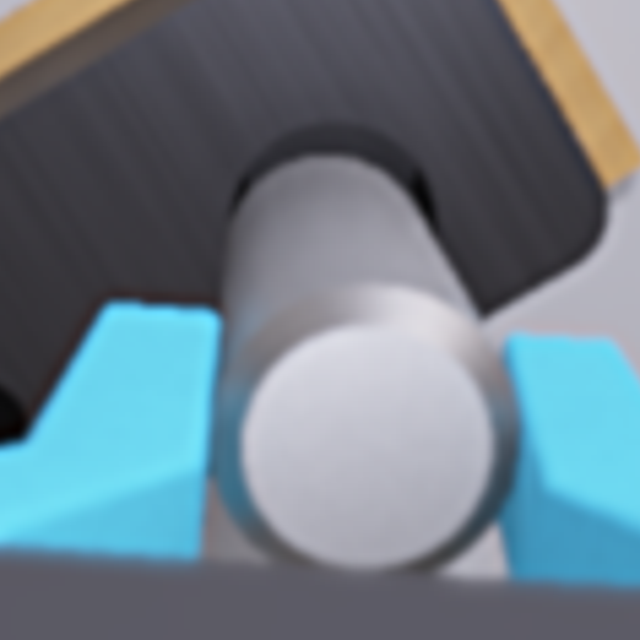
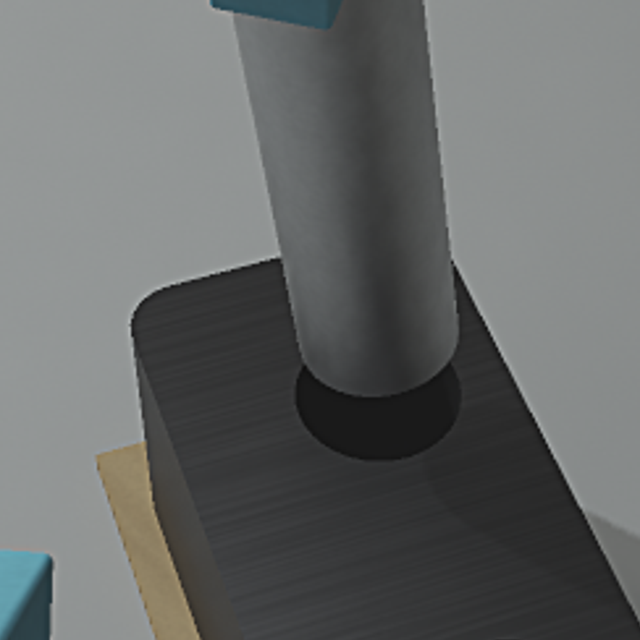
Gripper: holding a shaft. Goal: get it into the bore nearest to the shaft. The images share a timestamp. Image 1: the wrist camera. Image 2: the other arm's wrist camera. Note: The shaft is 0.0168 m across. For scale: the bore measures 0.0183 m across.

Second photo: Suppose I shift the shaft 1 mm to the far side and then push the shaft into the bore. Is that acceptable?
Not yet. Swing the shaft's tail end 7.1° right and 2.4° to the near side, pivoting on its leading end. Then make that move, and guide it straight in.

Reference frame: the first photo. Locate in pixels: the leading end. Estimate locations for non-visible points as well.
(325, 253)

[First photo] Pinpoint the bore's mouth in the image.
(334, 222)

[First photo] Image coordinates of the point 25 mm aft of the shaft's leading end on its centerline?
(336, 301)

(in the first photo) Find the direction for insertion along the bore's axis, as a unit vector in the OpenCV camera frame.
[0.03, -0.20, 0.98]

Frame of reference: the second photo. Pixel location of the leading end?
(380, 347)

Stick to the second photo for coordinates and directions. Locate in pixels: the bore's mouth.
(378, 393)

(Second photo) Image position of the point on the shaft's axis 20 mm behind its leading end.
(359, 213)

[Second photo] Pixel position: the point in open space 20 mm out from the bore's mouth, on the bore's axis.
(382, 275)

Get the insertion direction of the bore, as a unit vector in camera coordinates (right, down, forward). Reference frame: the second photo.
[0.00, 0.61, 0.80]

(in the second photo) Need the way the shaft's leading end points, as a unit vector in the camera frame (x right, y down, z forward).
[0.12, 0.64, 0.76]

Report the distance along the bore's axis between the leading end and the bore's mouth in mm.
9 mm

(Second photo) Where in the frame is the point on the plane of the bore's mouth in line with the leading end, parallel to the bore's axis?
(378, 399)

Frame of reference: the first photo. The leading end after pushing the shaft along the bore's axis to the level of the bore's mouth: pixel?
(324, 225)

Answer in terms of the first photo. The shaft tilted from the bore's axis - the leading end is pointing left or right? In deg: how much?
1.2° left
